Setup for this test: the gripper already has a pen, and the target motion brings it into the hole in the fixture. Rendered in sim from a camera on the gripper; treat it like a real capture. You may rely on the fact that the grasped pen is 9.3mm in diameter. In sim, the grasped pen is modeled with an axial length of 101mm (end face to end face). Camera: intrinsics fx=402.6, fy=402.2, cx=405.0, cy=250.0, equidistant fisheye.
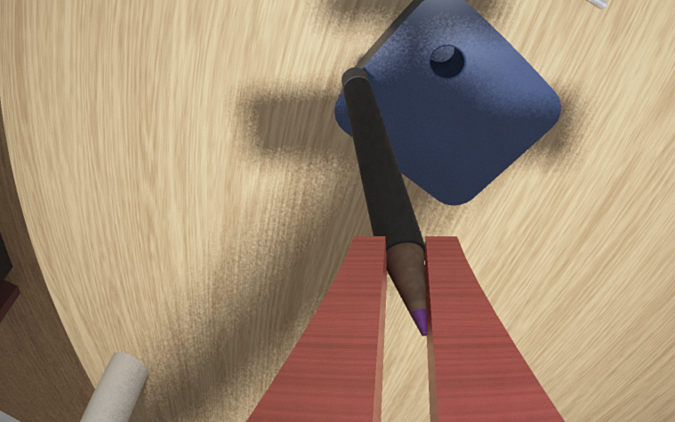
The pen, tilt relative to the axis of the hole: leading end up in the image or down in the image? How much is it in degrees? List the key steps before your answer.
Leading end at (354, 78)
50 mm back along its center line: (375, 156)
If it were straight, that would be at (334, 132)
The difference has a component of 27.7 px down in the image
At about 3.71 px/mm, that's 27.7 / 3.71 = 7.5 mm
Its rear end leans asin(7.5 / 50) = 9° that way, so its leading end points up in the image
Answer: 9 degrees up

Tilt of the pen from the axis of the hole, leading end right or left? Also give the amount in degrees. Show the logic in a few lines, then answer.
Leading end at (354, 78)
50 mm back along its center line: (375, 156)
If it were straight, that would be at (334, 132)
The difference has a component of 38.3 px right
At about 4.09 px/mm, that's 38.3 / 4.09 = 9.4 mm
Its rear end leans asin(9.4 / 50) = 11° that way, so its leading end points left
Answer: 11 degrees left

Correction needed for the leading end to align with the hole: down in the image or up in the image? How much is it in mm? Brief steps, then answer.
Leading end at (354, 78), hole at (447, 62)
Gap along the axis ≈ 3.9 mm
Pushed straight in, it lands at (355, 75)
Its miss has a component of 12.3 px down in the image
Scale that way ≈ 2.66 px/mm
Offset = 12.3 / 2.66 = 4.6 mm
Answer: 4.6 mm up
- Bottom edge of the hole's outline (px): (447, 78)
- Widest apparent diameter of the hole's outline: 34 px
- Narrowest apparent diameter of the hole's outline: 32 px
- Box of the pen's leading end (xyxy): [344, 68, 364, 87]
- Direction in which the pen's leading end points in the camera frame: [-0.21, -0.73, 0.65]
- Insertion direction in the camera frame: [-0.02, -0.64, 0.77]
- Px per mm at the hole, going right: 2.8
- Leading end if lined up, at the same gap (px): (449, 65)
